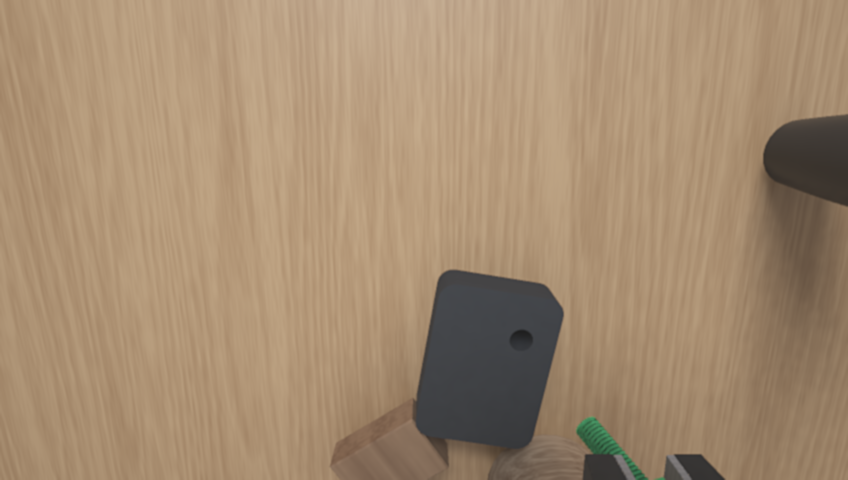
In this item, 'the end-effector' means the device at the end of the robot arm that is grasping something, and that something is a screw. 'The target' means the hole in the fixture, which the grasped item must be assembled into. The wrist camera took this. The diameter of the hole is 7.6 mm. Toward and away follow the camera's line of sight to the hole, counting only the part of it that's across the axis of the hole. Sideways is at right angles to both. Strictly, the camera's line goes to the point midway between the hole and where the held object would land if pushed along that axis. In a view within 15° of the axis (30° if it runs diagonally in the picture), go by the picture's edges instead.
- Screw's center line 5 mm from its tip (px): (600, 442)
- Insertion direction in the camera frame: [0.00, -0.25, 0.97]
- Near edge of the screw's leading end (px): (584, 418)
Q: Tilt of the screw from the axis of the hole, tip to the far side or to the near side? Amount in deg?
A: 26 degrees to the near side
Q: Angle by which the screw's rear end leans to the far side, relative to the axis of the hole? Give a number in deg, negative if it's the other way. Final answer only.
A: 26
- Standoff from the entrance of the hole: 45.0 mm
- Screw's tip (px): (585, 425)
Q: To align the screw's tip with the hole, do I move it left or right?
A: Left
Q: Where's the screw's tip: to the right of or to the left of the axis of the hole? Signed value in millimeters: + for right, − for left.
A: 5.9
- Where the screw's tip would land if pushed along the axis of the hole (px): (541, 339)
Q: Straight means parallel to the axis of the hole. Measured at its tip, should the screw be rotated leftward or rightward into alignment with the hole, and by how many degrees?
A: Rightward, 14°
